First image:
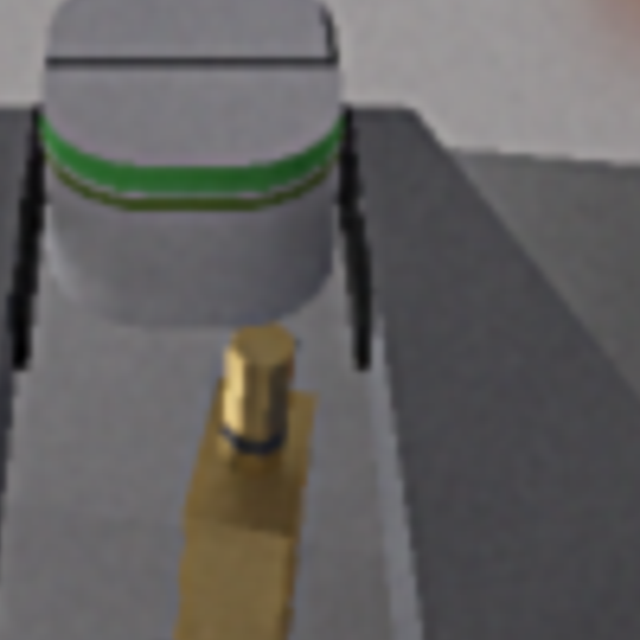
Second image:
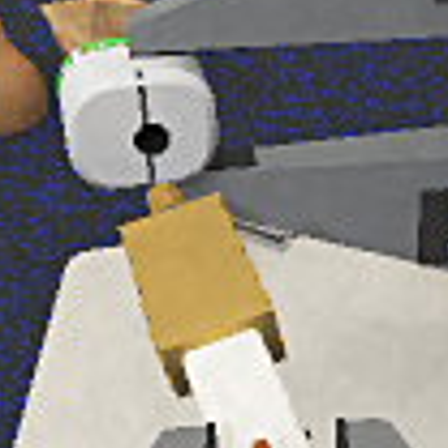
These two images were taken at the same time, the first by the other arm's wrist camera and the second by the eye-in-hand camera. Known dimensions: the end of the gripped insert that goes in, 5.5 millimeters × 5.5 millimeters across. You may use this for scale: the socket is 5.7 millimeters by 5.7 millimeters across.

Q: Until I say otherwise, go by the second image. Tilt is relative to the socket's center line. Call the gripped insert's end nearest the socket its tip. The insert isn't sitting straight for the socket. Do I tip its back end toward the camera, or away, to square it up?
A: Away

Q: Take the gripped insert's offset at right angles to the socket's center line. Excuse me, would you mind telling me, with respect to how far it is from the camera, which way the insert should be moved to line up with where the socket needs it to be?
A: Nearer the camera

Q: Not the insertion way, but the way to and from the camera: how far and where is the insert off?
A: 5 mm too far from the camera

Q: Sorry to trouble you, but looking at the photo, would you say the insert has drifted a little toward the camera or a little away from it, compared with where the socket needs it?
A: away

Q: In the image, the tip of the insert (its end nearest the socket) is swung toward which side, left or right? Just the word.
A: left

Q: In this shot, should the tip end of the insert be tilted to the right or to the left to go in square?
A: It should be tilted to the right.
